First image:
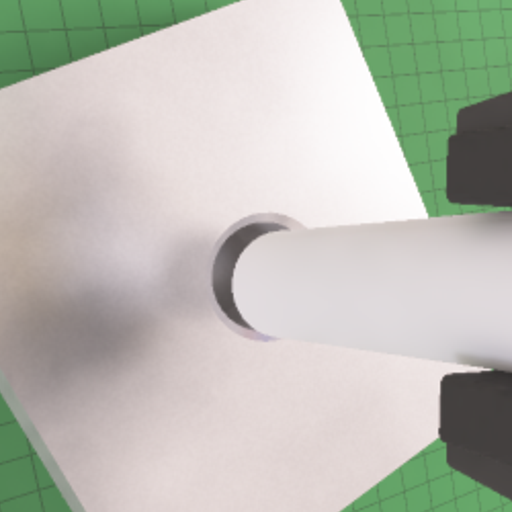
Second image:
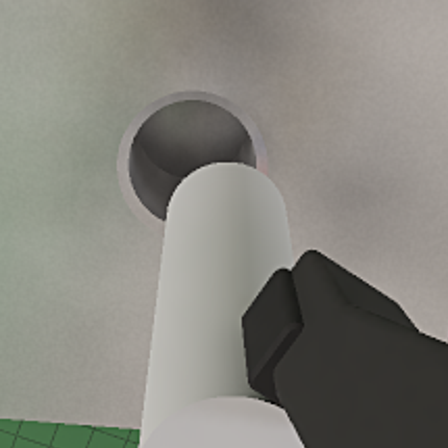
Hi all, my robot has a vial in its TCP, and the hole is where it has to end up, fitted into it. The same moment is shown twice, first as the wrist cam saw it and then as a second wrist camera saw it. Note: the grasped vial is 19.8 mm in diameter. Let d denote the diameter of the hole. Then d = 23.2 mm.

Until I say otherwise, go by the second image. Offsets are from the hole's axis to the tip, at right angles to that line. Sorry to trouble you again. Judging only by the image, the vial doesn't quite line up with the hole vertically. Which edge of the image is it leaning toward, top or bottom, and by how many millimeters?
Bottom, 3.3 mm
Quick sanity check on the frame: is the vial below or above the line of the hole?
Below
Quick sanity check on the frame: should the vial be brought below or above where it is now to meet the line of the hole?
Above
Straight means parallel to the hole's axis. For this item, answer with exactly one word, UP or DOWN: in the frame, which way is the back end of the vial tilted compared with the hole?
DOWN
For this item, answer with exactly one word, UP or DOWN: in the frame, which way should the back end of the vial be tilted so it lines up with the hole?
UP
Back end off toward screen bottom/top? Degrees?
Toward screen bottom, 2°
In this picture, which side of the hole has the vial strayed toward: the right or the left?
It has strayed toward the right.
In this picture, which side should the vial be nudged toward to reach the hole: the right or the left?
It should be nudged toward the left.
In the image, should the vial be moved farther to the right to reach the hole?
No
